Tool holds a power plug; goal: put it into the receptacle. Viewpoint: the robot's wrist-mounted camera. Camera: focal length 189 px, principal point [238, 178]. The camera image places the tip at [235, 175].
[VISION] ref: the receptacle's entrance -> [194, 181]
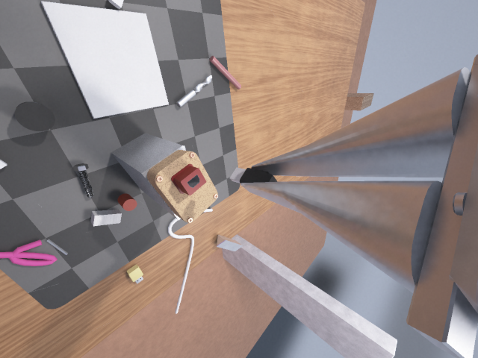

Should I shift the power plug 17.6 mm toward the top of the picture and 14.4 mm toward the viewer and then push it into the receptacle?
Not yet. That move goes the wrong way. Turn the power plug 17.6 degrees clockwise, as seen from its back end. Move the power plug 17.6 mm toward the bottom of the picture and 14.4 mm toward the viewer. Then guide it straight in.
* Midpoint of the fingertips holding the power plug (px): [250, 178]
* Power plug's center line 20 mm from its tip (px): [251, 179]
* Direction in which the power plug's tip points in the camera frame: [-0.68, -0.18, 0.71]
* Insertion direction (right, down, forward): [-0.68, -0.18, 0.71]
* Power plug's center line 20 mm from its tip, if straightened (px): [251, 179]
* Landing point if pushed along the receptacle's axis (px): [210, 168]
